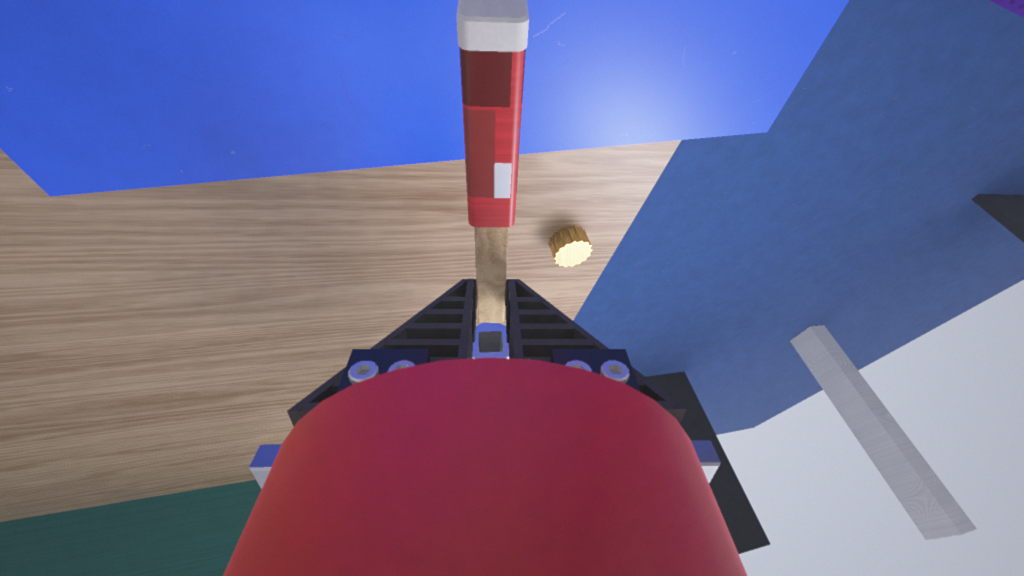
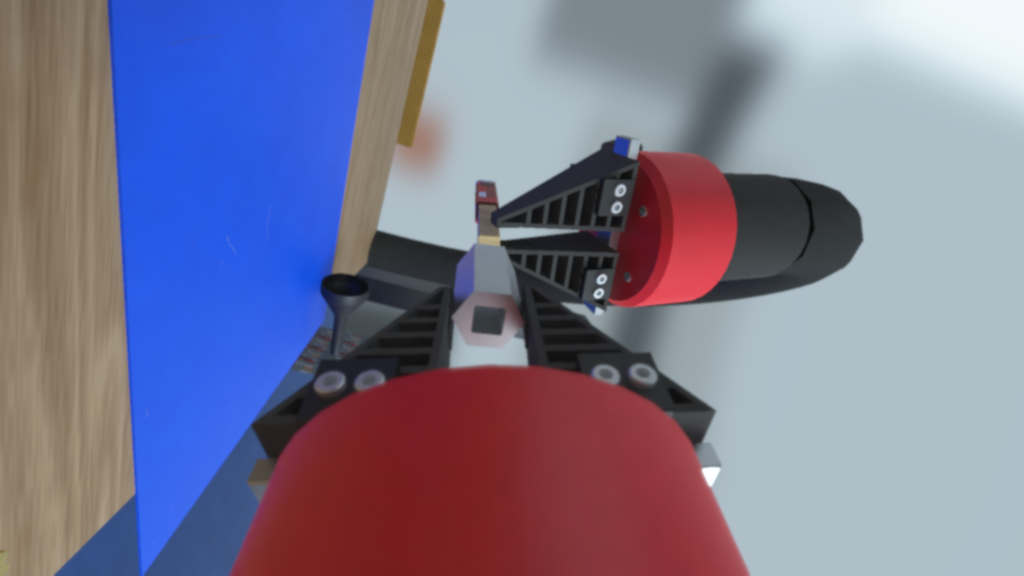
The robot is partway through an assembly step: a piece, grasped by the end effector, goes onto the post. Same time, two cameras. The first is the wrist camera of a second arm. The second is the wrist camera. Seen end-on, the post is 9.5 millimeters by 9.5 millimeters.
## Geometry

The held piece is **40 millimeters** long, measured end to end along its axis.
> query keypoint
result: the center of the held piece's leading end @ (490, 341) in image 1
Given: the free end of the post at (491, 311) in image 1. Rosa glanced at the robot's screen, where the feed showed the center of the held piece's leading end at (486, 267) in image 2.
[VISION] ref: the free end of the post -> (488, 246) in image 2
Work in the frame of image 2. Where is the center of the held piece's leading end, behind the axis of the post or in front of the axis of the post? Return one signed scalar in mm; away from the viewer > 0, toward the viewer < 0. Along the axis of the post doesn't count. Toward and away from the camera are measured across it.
0
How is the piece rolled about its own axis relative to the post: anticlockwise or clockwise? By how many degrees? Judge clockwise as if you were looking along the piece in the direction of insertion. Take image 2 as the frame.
3° clockwise
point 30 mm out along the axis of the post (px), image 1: (490, 352)
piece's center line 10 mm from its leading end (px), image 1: (490, 353)
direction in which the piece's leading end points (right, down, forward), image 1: [0.04, -0.61, -0.79]
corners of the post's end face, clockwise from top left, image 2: (478, 235), (500, 236), (498, 256), (477, 255)
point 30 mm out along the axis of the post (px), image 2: (490, 274)
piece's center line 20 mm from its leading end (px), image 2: (487, 291)
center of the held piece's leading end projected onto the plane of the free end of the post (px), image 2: (485, 245)
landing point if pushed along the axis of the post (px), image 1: (490, 308)
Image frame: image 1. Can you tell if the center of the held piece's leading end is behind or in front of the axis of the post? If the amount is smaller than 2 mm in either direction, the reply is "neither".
neither
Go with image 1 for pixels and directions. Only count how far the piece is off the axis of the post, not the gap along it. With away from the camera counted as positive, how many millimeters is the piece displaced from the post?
2 mm
